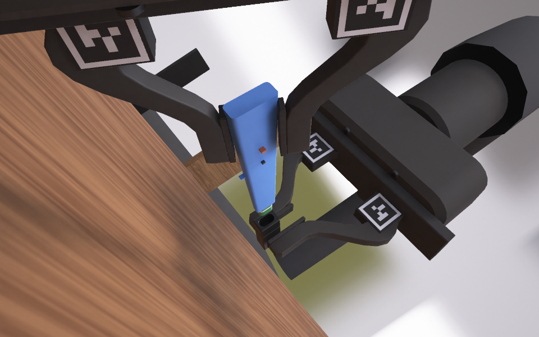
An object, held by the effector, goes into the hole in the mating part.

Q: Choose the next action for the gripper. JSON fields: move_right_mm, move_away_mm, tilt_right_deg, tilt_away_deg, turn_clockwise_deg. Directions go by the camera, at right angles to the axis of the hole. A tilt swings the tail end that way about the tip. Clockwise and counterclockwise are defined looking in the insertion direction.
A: {"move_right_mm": 0.0, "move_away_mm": 0.0, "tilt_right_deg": 0, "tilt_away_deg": 0, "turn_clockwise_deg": 0}
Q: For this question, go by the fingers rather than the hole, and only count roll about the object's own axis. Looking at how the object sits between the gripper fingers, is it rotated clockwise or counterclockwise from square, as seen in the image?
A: Counterclockwise
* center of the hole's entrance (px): (266, 220)
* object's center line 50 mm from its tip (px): (256, 142)
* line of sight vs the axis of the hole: 24.2°
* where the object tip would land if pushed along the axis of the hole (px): (266, 220)
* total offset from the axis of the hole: 0 mm
